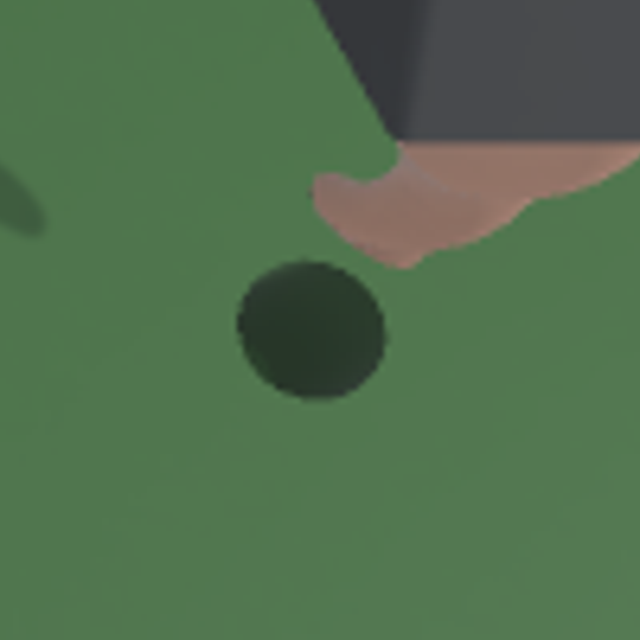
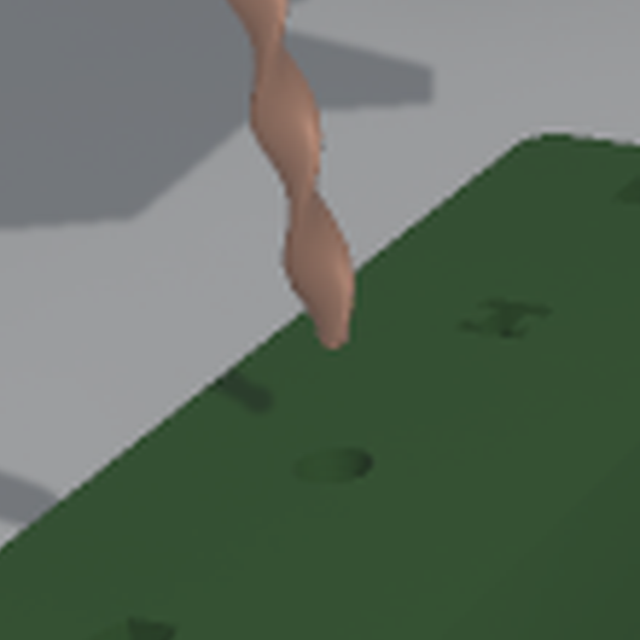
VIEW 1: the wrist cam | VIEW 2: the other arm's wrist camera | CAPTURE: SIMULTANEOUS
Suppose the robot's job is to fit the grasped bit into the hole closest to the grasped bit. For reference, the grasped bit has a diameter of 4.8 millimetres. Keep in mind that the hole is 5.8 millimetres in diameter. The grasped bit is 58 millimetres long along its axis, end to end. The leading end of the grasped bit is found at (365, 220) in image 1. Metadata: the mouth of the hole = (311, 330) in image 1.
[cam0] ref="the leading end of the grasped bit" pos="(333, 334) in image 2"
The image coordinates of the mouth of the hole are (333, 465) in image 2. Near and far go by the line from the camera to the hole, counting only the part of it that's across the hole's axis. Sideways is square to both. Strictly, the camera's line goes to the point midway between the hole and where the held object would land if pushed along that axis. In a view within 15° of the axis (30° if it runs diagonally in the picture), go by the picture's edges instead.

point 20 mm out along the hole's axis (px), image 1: (495, 215)
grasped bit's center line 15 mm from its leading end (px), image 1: (483, 154)
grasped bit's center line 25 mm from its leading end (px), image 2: (265, 33)
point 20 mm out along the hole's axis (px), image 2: (312, 226)
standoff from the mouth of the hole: 1.0 cm
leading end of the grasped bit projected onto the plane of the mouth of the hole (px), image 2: (344, 450)
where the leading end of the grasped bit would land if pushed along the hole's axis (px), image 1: (284, 276)
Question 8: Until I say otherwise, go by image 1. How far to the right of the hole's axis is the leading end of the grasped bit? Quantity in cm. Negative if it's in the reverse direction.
-0.1
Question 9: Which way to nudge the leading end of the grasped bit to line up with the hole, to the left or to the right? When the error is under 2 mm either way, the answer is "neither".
neither
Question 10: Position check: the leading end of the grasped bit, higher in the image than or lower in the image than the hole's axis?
higher
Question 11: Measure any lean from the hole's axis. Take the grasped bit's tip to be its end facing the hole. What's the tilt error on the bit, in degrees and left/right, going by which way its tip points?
4° right
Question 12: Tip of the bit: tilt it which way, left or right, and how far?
4° to the left
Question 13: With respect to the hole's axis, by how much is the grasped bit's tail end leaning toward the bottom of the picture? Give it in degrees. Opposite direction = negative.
5
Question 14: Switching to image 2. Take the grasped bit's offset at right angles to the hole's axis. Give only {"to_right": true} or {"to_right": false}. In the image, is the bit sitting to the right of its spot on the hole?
{"to_right": true}
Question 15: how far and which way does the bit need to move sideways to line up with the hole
1 mm left
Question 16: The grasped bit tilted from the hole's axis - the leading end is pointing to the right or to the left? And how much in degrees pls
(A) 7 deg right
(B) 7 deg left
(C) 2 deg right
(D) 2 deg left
A
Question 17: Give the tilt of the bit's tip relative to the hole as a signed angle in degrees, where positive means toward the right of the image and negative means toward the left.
+7°
